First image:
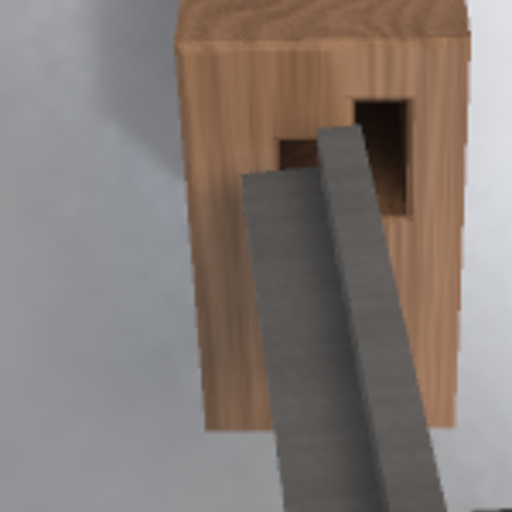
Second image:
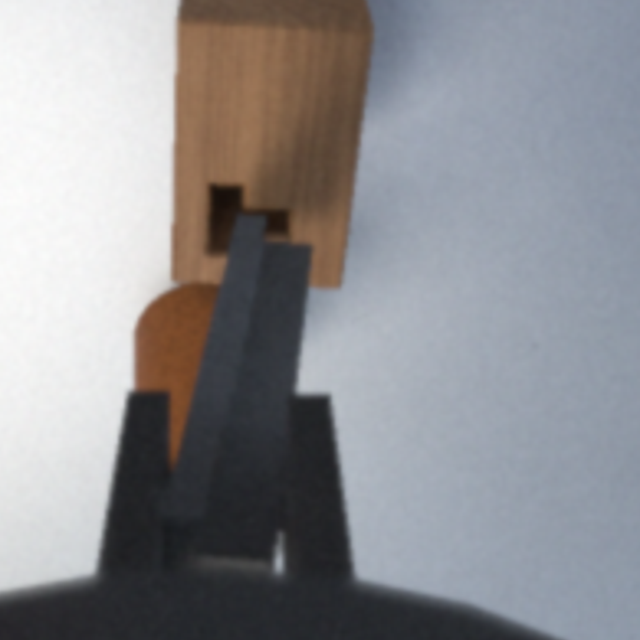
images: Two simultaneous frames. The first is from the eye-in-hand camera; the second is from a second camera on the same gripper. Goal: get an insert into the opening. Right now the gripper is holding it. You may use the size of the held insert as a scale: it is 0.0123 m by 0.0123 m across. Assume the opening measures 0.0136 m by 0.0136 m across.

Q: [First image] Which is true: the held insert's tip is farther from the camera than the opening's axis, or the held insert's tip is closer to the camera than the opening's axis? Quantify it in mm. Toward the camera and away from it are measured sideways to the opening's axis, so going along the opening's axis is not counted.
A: closer, 1.3 mm

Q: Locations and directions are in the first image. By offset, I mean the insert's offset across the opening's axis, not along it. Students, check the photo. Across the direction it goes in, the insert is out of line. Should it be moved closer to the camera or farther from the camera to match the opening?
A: Farther

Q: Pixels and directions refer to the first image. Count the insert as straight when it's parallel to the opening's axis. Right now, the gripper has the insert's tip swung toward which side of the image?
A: Left

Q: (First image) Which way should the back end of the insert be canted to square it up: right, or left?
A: It should be canted left.

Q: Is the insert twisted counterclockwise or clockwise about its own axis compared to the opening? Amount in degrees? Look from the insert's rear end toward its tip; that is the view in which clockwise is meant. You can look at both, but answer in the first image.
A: counterclockwise, 2°

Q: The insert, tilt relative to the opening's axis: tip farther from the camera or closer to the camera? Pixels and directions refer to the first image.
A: closer

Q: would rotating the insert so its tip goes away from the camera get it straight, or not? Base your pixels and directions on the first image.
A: yes

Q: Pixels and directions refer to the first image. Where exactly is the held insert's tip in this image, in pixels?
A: [301, 179]

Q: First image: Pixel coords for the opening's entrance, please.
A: [342, 163]

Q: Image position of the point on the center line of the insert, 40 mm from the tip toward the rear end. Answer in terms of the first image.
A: [347, 441]

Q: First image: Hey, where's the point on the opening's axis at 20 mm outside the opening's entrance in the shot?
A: [343, 264]

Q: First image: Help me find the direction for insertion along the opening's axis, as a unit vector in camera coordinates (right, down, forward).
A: [0.00, -0.67, 0.74]

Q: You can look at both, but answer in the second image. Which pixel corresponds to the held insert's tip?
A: [275, 248]

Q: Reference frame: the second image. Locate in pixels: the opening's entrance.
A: [249, 222]

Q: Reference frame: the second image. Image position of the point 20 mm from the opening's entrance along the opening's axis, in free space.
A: [250, 290]

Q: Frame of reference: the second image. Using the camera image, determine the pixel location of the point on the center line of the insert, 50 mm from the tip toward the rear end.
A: [242, 432]

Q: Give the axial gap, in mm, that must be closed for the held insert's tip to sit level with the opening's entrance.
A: 5.8 mm

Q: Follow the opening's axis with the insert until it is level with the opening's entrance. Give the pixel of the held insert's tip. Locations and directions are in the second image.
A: [274, 230]

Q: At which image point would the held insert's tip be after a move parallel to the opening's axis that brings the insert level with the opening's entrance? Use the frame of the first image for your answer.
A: [302, 151]

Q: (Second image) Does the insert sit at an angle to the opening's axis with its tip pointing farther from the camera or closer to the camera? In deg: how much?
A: farther, 5°
